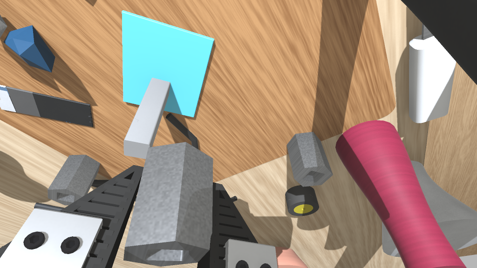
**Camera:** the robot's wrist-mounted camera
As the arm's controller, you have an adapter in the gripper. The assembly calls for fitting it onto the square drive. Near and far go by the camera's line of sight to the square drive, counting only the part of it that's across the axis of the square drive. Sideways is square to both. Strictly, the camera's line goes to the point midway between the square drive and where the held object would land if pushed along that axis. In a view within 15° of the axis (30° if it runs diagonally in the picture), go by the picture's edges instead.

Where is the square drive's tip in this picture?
[136, 150]
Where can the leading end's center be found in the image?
[178, 162]
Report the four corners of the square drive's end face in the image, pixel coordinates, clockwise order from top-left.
[123, 139], [149, 144], [148, 159], [123, 155]
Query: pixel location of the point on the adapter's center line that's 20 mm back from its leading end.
[173, 206]
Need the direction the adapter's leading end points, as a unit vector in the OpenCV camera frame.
[-0.06, -0.75, 0.66]
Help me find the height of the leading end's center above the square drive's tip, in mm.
19.0
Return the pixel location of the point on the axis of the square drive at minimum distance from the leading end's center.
[124, 180]
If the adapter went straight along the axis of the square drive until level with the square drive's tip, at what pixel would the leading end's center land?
[184, 131]
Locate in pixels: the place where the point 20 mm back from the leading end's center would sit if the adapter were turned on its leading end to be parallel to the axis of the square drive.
[170, 205]
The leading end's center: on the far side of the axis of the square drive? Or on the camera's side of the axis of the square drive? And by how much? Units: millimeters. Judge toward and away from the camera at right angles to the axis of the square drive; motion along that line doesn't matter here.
22.9 mm to the camera's side
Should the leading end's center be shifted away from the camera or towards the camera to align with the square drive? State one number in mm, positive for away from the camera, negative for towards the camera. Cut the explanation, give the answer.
22.9
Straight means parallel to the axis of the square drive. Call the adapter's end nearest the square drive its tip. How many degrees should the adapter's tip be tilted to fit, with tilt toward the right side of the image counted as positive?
4°
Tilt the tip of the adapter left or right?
Right
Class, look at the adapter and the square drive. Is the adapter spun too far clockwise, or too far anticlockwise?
clockwise
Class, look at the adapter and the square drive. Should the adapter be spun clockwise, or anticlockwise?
anticlockwise
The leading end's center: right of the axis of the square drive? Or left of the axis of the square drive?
right
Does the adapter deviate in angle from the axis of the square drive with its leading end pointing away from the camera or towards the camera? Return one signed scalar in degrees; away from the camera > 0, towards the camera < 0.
-3
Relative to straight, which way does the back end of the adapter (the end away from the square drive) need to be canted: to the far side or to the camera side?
Camera side
